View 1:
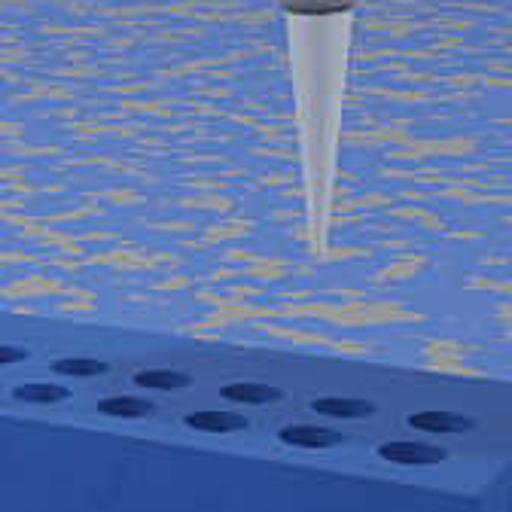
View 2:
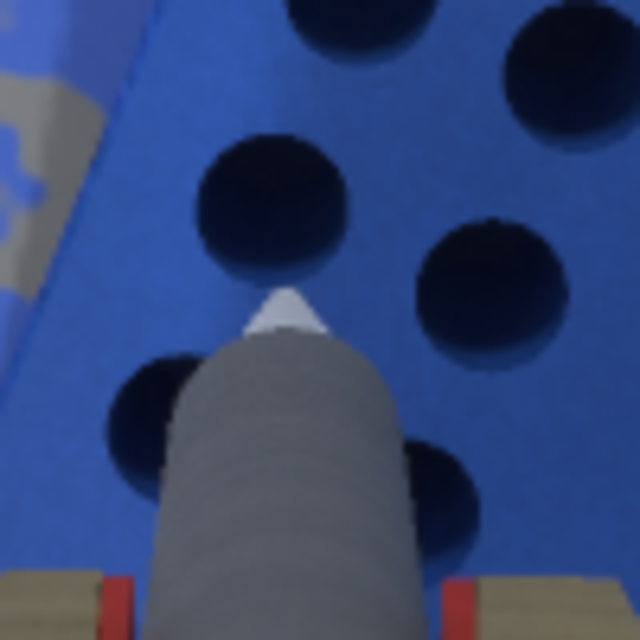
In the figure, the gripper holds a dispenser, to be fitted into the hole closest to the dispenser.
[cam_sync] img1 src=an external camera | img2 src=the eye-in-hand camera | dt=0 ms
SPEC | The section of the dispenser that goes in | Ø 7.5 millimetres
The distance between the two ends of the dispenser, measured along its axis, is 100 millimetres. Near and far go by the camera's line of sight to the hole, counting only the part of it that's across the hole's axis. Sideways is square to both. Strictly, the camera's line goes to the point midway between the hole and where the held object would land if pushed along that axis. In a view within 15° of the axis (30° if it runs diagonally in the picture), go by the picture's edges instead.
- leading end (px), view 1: (318, 254)
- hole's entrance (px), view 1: (311, 436)
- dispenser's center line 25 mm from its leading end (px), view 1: (318, 52)
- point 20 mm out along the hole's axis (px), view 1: (316, 283)
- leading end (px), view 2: (286, 303)
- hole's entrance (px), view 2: (272, 210)
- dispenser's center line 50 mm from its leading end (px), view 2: (285, 561)
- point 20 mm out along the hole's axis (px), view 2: (267, 284)
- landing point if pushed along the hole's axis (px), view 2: (289, 214)
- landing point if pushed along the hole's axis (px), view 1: (313, 434)
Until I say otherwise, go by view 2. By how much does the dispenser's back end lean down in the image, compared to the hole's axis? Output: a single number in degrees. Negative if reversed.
-1
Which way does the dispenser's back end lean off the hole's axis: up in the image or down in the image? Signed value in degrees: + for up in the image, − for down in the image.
+1
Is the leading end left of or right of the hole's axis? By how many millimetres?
right, 0.9 mm
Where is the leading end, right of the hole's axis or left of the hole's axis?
right
